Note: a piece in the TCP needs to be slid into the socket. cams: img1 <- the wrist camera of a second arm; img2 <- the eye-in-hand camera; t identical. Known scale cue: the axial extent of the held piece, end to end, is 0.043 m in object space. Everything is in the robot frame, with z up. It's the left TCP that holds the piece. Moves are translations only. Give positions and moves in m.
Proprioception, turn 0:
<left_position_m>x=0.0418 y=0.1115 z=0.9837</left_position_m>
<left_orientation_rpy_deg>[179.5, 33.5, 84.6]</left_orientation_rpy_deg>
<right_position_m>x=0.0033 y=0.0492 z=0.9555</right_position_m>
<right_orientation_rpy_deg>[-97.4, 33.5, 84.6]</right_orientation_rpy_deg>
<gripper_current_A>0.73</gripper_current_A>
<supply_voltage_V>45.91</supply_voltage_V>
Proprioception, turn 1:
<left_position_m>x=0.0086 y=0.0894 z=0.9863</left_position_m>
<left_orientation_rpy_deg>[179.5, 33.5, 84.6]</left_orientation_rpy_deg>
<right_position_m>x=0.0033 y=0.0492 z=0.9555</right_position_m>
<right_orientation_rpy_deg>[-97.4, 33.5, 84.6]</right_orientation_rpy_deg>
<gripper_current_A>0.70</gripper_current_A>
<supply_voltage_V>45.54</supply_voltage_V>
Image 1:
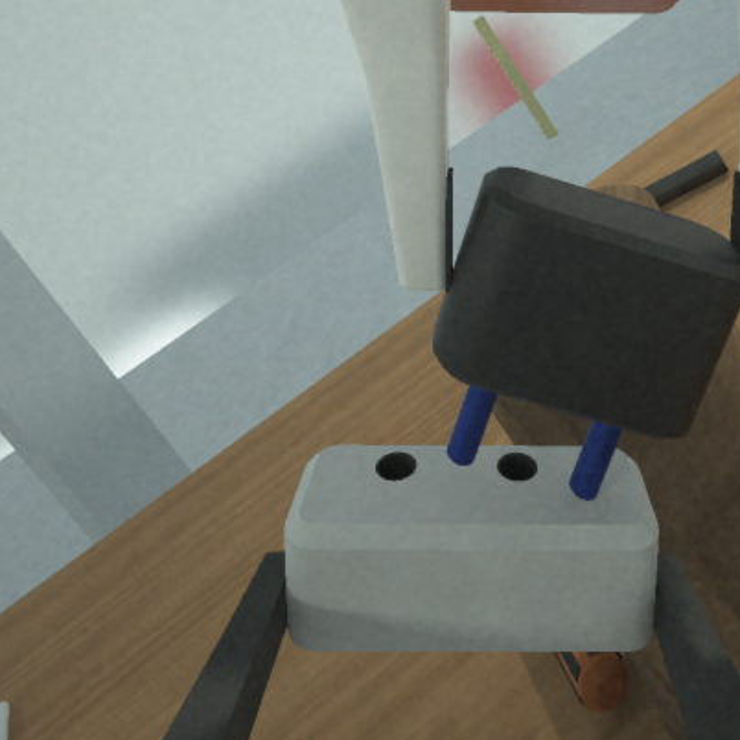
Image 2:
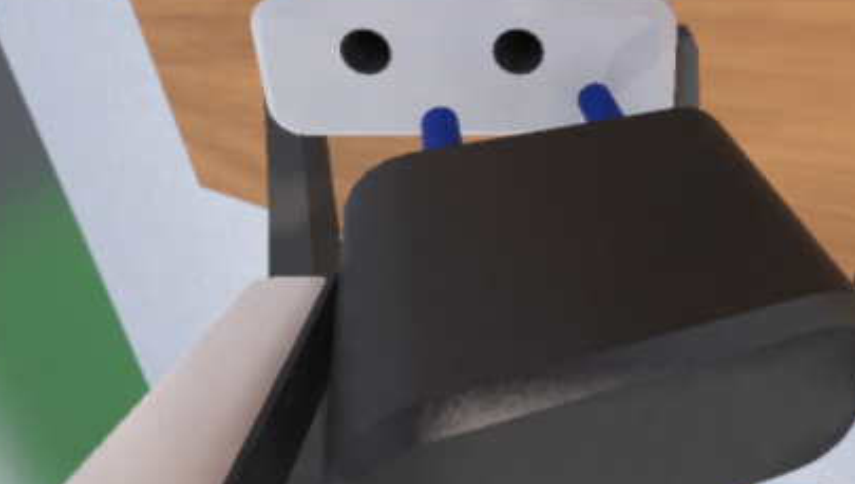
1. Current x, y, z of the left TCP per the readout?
x=0.0086 y=0.0894 z=0.9863
